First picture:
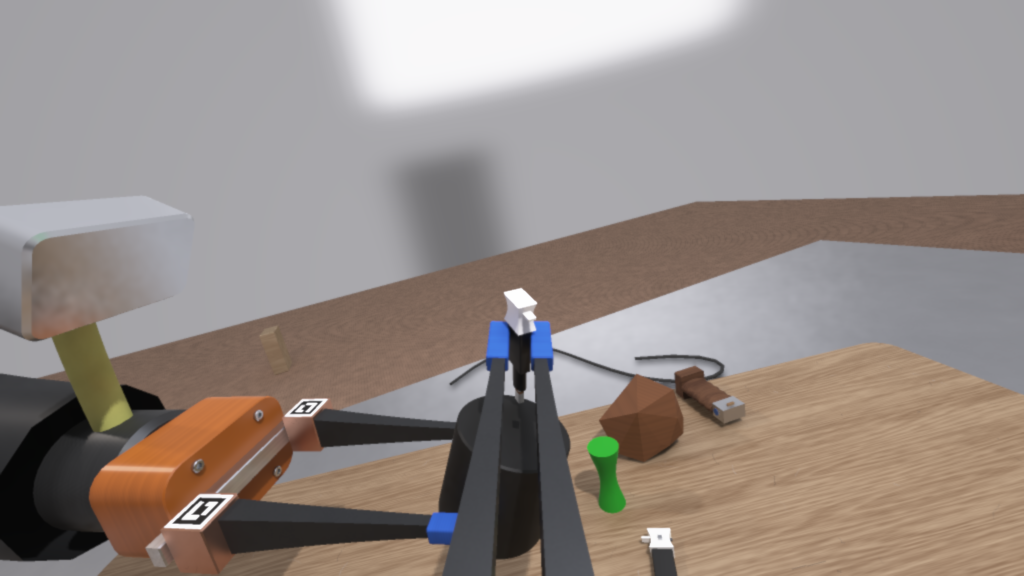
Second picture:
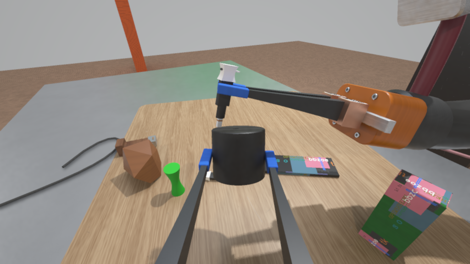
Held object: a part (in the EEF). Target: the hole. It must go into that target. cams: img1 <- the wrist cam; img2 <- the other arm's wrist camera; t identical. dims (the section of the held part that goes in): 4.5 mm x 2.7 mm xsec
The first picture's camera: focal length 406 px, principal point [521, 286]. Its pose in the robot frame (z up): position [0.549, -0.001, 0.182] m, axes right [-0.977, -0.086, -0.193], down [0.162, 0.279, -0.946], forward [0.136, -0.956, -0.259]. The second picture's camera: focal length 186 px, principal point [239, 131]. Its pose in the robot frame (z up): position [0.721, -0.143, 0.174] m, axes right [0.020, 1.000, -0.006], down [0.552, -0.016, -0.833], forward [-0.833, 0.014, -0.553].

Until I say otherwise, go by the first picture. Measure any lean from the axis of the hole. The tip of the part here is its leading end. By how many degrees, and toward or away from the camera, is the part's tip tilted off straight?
13 degrees, away from the camera.

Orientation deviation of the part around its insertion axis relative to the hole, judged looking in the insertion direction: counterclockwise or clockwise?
counterclockwise

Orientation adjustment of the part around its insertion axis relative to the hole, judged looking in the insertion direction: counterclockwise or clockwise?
clockwise

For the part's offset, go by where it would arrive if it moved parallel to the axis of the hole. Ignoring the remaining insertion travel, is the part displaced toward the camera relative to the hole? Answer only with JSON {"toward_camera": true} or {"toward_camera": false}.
{"toward_camera": false}

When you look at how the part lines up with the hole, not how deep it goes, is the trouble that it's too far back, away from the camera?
Yes

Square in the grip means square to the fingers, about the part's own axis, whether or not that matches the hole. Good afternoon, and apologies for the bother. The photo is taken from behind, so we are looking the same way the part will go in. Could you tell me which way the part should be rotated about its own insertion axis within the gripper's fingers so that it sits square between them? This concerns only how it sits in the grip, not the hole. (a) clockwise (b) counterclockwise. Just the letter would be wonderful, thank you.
a

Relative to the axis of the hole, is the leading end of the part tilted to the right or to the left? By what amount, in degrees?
Right, 11 degrees

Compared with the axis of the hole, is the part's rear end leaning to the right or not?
No
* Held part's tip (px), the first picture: [519, 399]
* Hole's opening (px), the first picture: [516, 424]
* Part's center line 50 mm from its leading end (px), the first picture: [519, 302]
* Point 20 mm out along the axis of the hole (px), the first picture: [527, 382]
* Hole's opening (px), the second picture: [235, 128]
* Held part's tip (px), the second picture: [218, 126]
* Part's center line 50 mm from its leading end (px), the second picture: [228, 67]
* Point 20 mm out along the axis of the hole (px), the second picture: [235, 105]
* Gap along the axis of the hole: 2.2 mm
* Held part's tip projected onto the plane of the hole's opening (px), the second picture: [218, 129]
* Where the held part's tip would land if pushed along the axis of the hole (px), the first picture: [518, 403]

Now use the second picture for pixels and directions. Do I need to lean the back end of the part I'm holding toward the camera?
No.
